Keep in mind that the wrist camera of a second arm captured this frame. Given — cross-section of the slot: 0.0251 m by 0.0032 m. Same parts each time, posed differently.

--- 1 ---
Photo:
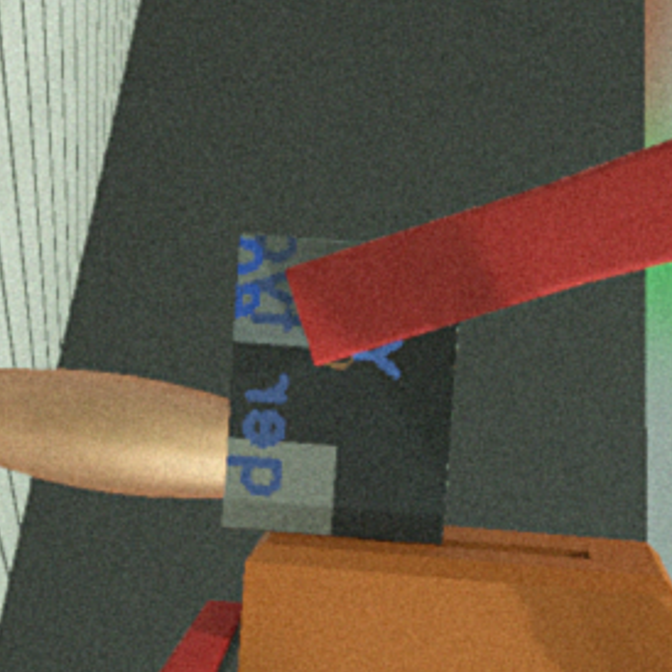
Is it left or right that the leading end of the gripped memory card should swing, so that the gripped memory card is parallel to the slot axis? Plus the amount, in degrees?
0 degrees

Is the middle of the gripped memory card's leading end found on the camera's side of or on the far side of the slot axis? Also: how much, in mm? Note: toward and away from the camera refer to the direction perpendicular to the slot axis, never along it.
0.0 mm

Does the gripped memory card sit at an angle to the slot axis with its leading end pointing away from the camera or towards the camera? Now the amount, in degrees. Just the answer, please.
0 degrees

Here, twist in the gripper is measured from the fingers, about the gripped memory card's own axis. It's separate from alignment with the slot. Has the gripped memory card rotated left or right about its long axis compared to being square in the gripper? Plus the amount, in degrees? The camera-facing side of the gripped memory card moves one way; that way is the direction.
0 degrees

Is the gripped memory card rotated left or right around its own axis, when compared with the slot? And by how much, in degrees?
0 degrees

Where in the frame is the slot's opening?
(474, 545)

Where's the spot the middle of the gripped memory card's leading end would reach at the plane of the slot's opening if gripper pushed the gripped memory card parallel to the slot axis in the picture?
(332, 535)

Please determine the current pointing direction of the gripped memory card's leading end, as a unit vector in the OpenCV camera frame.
[-0.07, 1.00, 0.04]

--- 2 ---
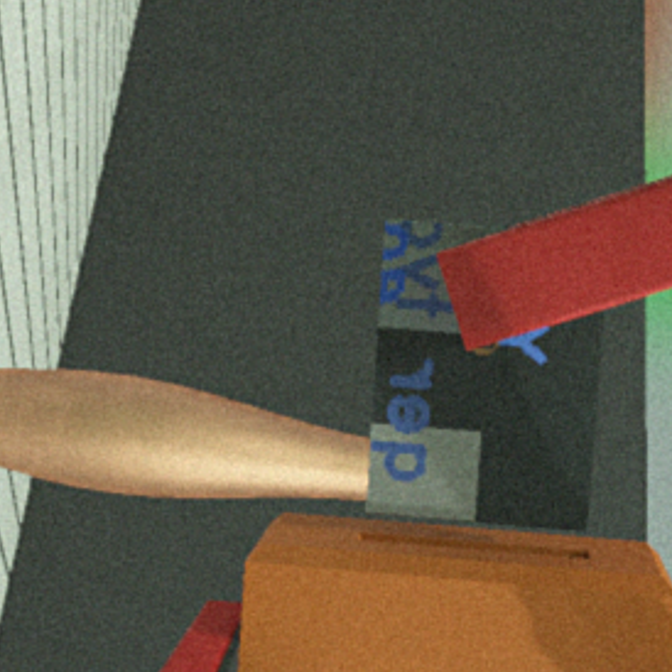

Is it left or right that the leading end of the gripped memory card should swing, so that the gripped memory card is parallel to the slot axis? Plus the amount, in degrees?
0 degrees

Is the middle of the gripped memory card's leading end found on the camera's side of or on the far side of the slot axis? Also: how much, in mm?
0.0 mm

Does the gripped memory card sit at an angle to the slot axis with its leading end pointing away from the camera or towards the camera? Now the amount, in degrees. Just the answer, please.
0 degrees

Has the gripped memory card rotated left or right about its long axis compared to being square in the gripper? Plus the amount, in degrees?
0 degrees

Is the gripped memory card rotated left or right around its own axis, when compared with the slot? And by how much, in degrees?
0 degrees

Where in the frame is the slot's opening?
(474, 545)

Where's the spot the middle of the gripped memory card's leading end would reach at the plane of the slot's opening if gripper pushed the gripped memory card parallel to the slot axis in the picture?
(474, 545)

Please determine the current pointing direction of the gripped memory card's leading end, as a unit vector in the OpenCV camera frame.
[-0.07, 1.00, 0.04]

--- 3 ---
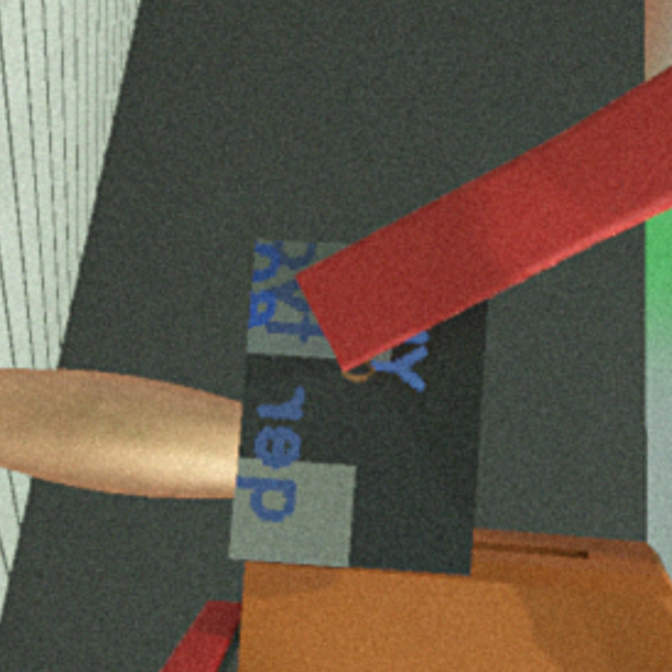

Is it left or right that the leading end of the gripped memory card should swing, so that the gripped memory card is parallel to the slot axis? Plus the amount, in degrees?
0 degrees

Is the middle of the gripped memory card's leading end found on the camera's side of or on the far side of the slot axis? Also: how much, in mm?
Camera's side, 12.2 mm

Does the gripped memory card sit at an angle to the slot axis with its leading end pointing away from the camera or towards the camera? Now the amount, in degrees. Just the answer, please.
Towards, 10 degrees

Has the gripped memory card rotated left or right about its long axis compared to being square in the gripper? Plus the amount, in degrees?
0 degrees

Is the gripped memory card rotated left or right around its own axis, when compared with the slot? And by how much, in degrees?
0 degrees

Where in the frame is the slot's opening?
(474, 545)

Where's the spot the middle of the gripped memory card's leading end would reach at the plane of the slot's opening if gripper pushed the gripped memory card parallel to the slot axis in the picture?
(350, 570)

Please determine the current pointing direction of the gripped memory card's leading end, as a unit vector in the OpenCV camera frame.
[-0.07, 0.99, -0.13]

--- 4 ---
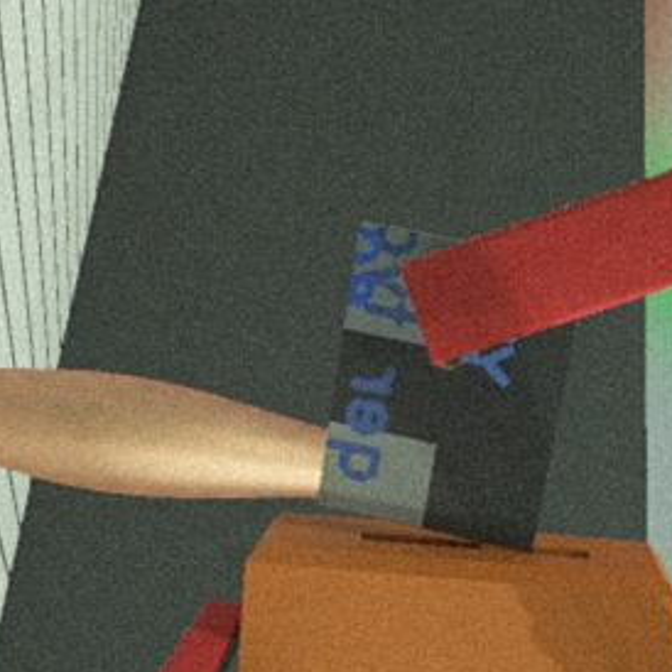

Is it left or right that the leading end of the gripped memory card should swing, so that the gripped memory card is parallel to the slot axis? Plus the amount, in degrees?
Right, 6 degrees

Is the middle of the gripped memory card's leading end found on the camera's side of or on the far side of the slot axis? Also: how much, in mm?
Far side, 0.1 mm

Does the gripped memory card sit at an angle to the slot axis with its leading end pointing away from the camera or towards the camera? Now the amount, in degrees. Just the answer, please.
Away, 9 degrees

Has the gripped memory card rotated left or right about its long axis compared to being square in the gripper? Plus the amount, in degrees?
Left, 3 degrees

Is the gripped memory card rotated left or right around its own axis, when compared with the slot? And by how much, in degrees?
Left, 6 degrees

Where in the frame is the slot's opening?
(474, 545)

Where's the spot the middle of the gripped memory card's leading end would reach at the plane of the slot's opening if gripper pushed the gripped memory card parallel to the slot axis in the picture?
(423, 541)

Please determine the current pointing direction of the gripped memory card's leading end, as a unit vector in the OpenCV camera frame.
[-0.17, 0.96, 0.20]

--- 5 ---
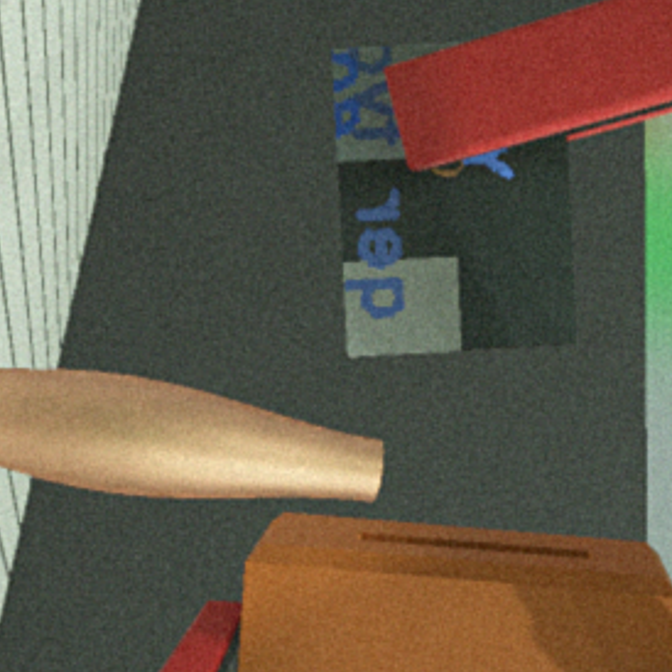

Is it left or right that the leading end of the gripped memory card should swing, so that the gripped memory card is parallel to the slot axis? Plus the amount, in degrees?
Left, 7 degrees

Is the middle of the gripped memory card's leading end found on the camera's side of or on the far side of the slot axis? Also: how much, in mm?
Camera's side, 3.6 mm

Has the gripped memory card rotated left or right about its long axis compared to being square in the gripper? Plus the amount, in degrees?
Right, 13 degrees

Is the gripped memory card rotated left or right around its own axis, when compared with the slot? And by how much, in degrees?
Right, 4 degrees

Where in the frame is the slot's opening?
(474, 545)

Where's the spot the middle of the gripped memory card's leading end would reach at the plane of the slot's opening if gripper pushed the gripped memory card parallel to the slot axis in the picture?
(447, 552)

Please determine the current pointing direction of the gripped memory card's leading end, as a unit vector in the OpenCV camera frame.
[0.05, 1.00, 0.04]

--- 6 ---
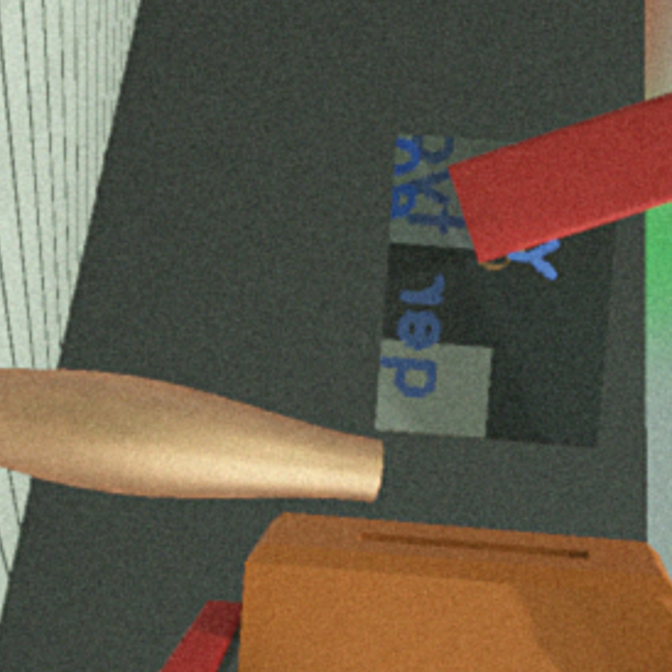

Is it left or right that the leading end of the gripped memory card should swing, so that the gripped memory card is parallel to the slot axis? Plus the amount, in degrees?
0 degrees

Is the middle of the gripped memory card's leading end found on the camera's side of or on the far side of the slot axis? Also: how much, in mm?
0.0 mm

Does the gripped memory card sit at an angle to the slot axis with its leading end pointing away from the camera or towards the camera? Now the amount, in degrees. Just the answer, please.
0 degrees

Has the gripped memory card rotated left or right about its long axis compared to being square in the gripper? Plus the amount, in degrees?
0 degrees

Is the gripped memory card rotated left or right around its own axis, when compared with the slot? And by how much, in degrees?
0 degrees

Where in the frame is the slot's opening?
(474, 545)

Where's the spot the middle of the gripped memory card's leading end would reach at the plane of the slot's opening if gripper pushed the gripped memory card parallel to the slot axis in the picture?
(478, 545)

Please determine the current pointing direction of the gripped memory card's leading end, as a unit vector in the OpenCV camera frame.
[-0.08, 1.00, 0.04]
